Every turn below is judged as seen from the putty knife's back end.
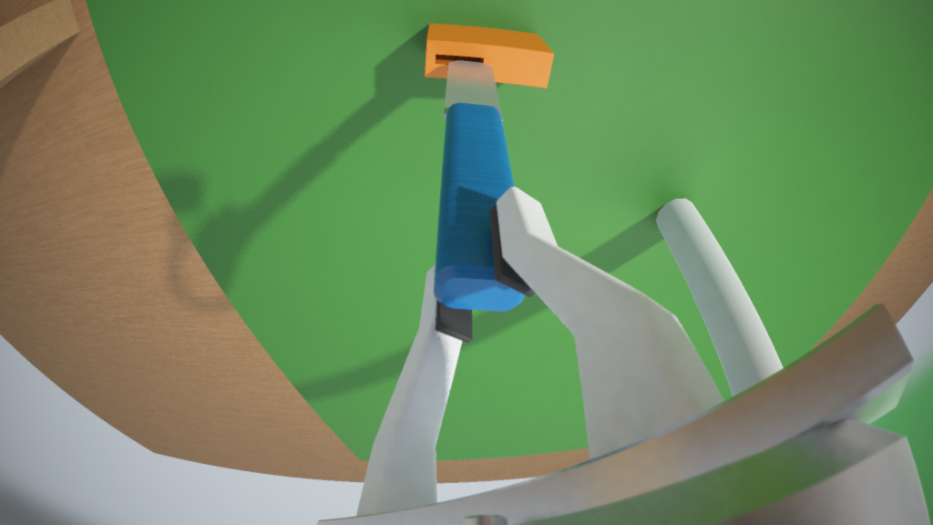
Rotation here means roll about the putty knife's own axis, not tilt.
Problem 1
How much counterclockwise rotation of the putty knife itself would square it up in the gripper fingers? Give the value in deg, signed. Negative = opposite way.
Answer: -30
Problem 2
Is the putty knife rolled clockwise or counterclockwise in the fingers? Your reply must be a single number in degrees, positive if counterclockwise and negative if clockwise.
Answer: 30
